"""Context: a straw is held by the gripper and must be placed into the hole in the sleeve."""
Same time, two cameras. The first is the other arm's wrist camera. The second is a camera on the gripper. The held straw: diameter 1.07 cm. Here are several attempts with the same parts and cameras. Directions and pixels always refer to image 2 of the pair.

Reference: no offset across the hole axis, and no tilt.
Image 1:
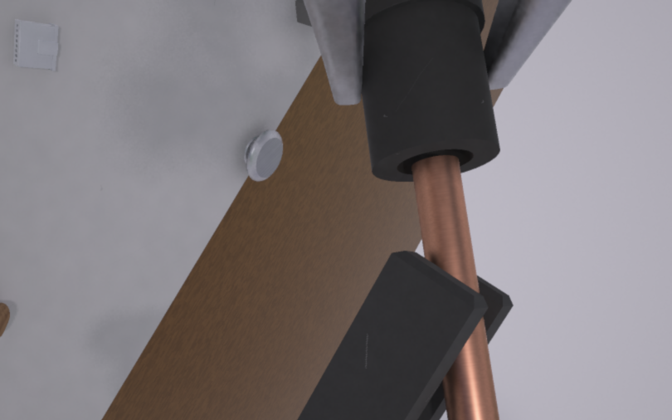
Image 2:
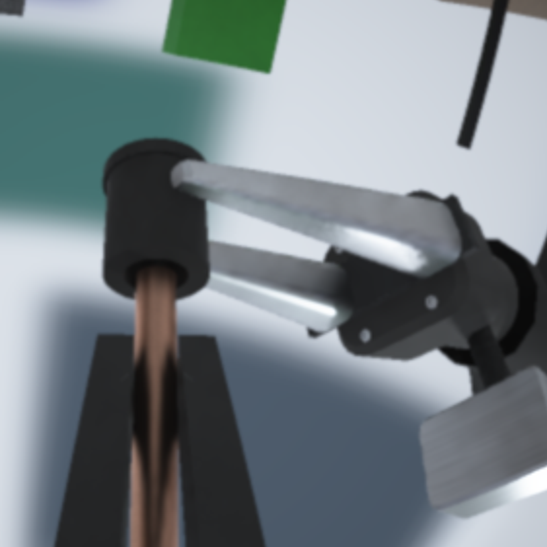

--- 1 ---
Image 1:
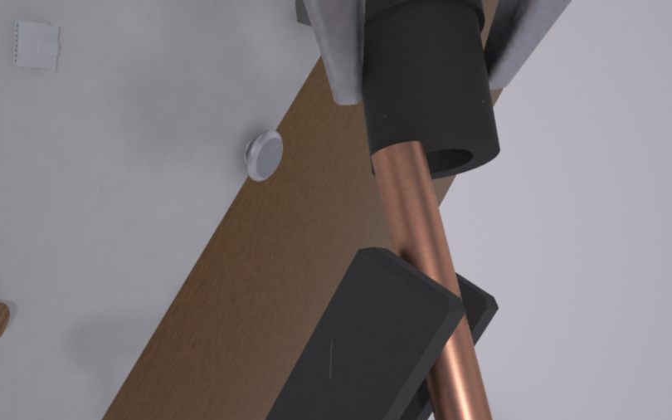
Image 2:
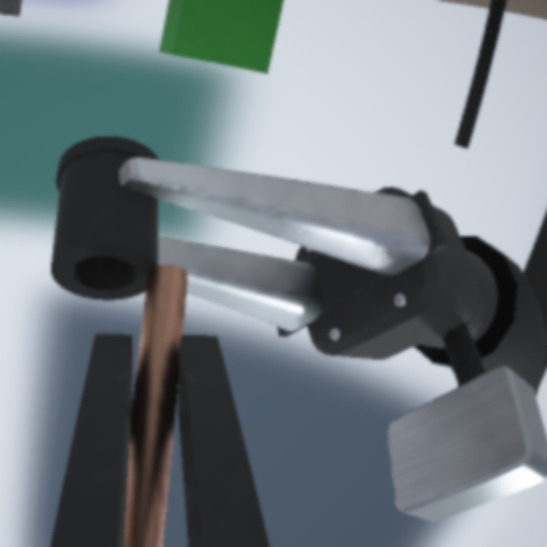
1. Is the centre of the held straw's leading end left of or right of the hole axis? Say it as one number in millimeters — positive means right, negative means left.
16.9
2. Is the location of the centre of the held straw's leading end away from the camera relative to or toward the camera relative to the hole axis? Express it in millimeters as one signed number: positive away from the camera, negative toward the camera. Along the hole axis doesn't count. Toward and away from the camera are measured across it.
-1.8
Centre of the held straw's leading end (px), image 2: [168, 274]

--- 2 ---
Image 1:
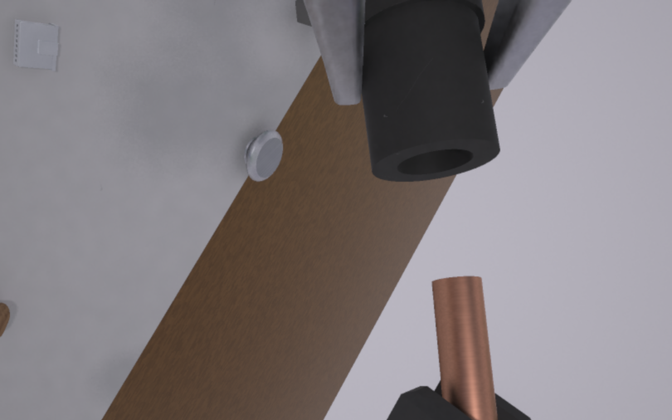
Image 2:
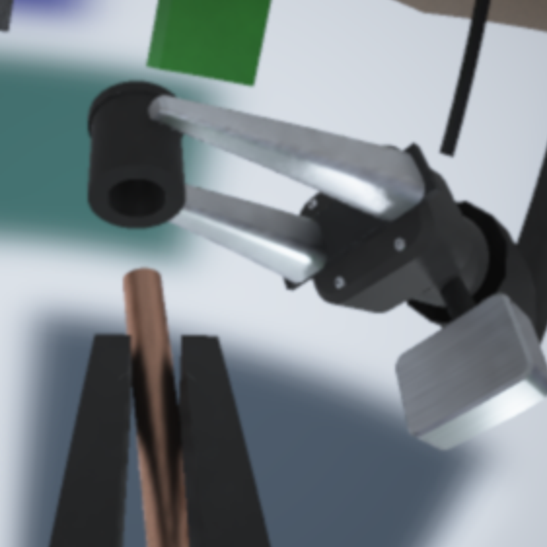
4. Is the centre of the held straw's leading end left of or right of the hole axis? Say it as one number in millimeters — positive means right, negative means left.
1.3
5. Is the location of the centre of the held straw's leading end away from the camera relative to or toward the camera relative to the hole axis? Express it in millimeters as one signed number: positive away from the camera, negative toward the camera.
1.4
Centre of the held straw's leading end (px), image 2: [141, 279]

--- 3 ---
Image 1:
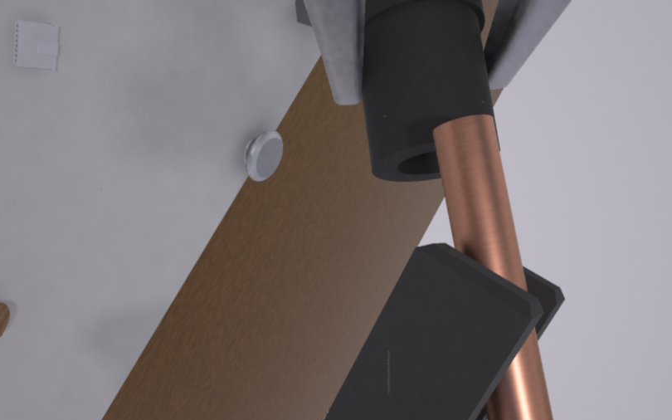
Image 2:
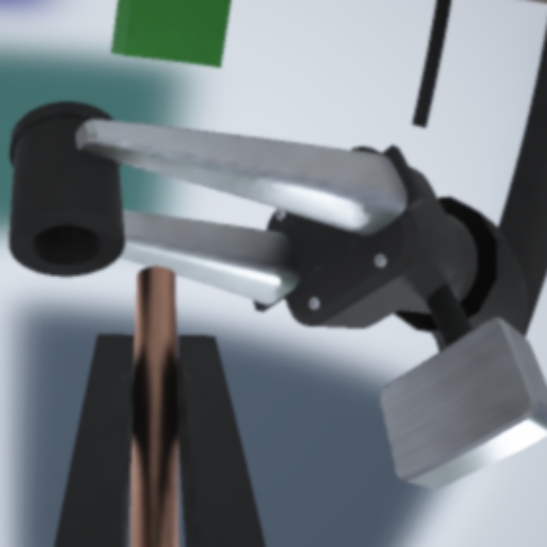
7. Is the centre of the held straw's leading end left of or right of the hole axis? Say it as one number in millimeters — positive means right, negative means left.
22.4
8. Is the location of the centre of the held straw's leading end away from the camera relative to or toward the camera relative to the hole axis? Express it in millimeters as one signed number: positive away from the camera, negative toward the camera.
14.2
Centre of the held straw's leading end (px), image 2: [156, 276]

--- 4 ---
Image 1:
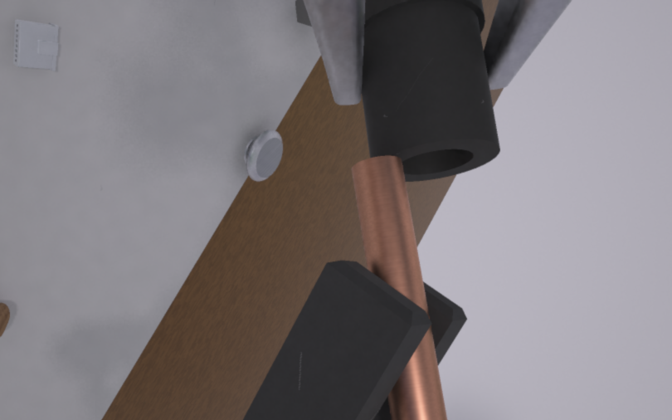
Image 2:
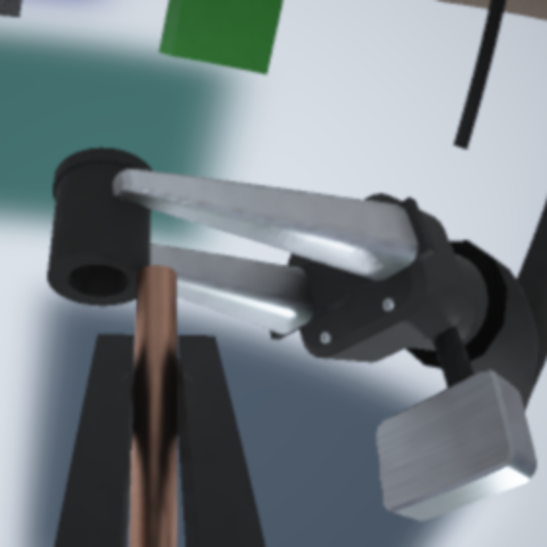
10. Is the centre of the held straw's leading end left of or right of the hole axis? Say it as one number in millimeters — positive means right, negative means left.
15.8
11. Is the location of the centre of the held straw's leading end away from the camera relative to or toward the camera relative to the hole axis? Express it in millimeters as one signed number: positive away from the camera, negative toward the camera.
-7.5
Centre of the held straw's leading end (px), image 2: [156, 275]

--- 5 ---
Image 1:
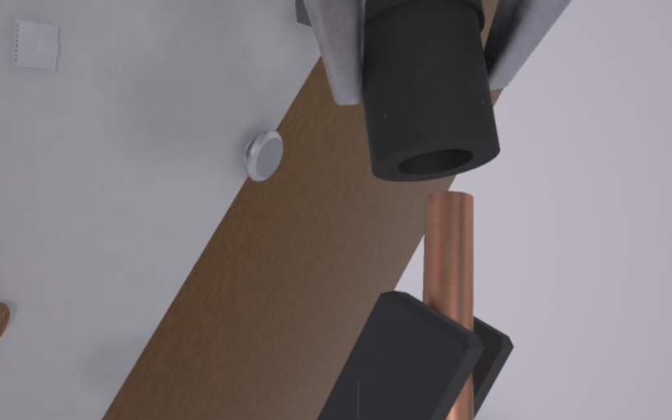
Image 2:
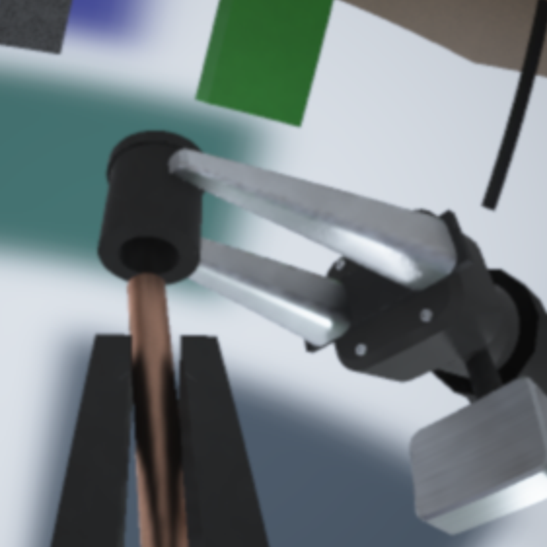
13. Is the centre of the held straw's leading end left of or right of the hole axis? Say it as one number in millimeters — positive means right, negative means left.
0.2
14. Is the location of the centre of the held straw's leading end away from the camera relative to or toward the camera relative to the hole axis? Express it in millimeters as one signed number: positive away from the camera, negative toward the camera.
2.1
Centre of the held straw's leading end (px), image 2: [146, 286]
